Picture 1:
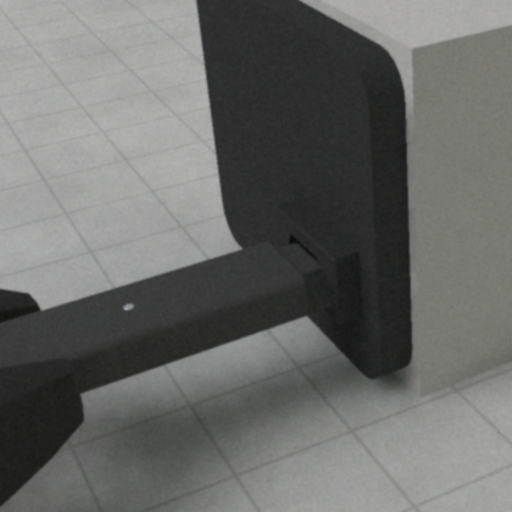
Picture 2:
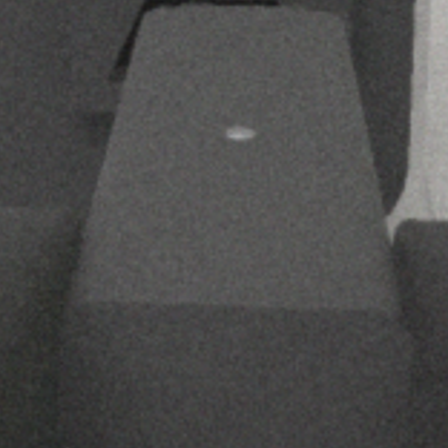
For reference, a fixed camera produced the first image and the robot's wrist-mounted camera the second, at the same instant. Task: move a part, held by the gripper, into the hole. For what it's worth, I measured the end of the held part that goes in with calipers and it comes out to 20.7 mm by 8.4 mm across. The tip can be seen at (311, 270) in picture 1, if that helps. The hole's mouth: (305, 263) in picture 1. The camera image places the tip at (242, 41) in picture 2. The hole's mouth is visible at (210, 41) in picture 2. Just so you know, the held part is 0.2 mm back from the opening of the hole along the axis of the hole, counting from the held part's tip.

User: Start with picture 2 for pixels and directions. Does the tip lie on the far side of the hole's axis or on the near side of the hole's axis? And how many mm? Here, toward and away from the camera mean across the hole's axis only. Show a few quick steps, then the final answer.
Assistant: Picture 2: tip at (242, 41), hole at (210, 41)
Picture 1: tip at (311, 270), hole at (305, 263)
Let g be the gap along the axis, d the offset away from picture 2's camera, and s the offset to the right in picture 2
s ≈ 3.4 mm
In picture 2 it looks -0.3 mm out along the axis: 0.29 g + 0.96 d - 0.04 s = -0.3
In picture 1 it looks -0.8 mm out along the axis: 0.94 g + 0.2 d - 0.29 s = -0.8
Solving: g = 0.3 mm, d = -0.2 mm
Answer: 0.2 mm to the near side
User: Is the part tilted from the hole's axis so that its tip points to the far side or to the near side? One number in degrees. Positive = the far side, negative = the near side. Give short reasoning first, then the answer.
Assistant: Tip at (242, 41)
50 mm back along its center line: (237, 237)
If it were straight, that would be at (239, 236)
The difference has a component of 1.4 px to the far side
At about 12.52 px/mm, that's 1.4 / 12.52 = 0.1 mm
Its tail end leans asin(0.1 / 50) = 0° that way
Answer: 0
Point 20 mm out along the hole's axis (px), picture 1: (225, 289)
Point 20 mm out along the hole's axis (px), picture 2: (205, 102)
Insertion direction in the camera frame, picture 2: [0.02, -0.21, 0.98]
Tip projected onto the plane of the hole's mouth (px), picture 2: (242, 40)
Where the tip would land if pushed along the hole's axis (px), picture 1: (312, 269)
